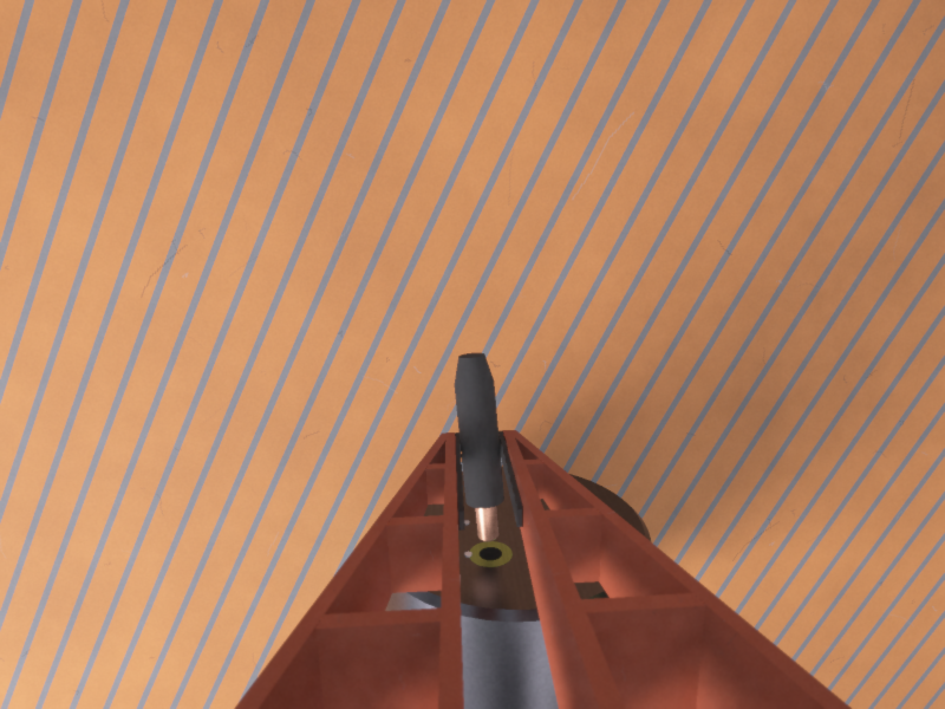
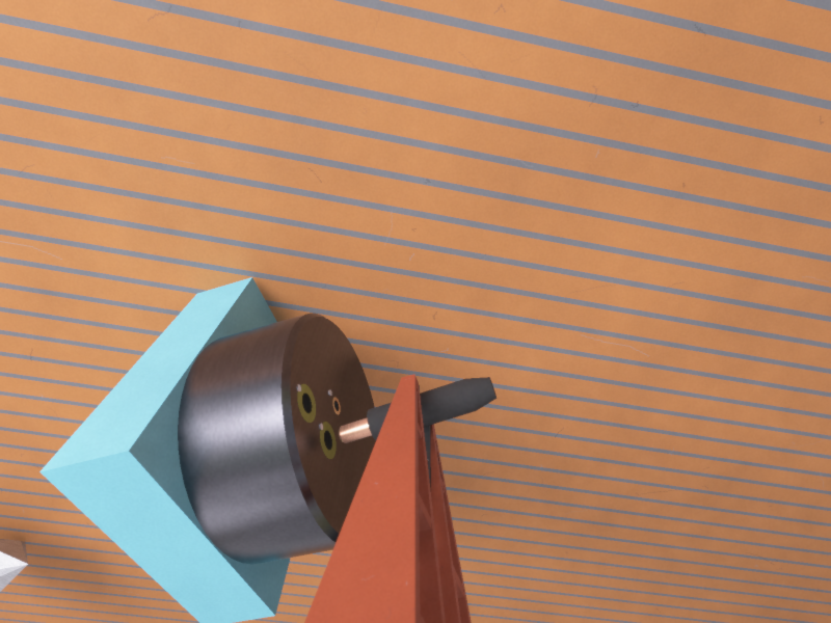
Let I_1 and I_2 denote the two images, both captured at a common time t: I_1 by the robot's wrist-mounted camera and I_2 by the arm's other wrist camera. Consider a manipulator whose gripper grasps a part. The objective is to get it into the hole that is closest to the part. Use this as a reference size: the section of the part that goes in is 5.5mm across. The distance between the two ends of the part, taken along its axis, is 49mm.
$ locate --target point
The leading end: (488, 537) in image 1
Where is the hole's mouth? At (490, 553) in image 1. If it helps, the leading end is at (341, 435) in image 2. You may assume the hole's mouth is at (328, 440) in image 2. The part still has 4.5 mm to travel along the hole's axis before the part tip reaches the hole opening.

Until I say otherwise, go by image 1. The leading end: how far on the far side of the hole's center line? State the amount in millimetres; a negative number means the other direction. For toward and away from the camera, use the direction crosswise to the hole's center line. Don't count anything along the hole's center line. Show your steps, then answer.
Image 1: leading end at (488, 537), hole at (490, 553)
Image 2: leading end at (341, 435), hole at (328, 440)
Let g be the gap along the axis, d the offset away from image 1's camera, and s the offset to the right in image 1
s ≈ -0.4 mm
In image 1 it looks 4.0 mm out along the axis: 0.83 g + 0.55 d = 4.0
In image 2 it looks -0.5 mm across the axis (down is positive): -0.62 d + 0.78 s = -0.5
Solving: g = 4.6 mm, d = 0.3 mm
Answer: 0.3
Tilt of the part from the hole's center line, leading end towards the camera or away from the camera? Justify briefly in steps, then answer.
Leading end at (488, 537)
30 mm back along its center line: (478, 430)
If it were straight, that would be at (486, 431)
The difference has a component of 1.8 px away from the camera
At about 1.45 px/mm, that's 1.8 / 1.45 = 1.2 mm
Its rear end leans asin(1.2 / 30) = 2° that way, so its leading end points towards the camera
Answer: Towards
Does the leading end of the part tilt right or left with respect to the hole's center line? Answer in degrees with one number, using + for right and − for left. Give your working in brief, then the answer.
Leading end at (488, 537)
30 mm back along its center line: (478, 430)
If it were straight, that would be at (486, 431)
The difference has a component of 7.8 px left
At about 3.96 px/mm, that's 7.8 / 3.96 = 2.0 mm
Its rear end leans asin(2.0 / 30) = 4° that way, so its leading end points right
Answer: 4
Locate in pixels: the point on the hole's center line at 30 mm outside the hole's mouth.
(488, 449)
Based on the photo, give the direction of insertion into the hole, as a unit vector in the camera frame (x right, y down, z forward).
[0.02, 0.97, 0.24]
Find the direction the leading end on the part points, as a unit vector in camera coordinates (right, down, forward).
[0.09, 0.98, 0.20]
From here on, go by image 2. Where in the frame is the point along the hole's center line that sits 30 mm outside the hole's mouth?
(419, 419)
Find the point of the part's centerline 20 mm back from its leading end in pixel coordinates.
(400, 416)
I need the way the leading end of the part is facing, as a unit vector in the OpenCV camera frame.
[-0.93, 0.32, 0.16]
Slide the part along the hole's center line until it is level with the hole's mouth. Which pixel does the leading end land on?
(327, 438)
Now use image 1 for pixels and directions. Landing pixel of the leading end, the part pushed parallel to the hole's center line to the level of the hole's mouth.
(489, 553)
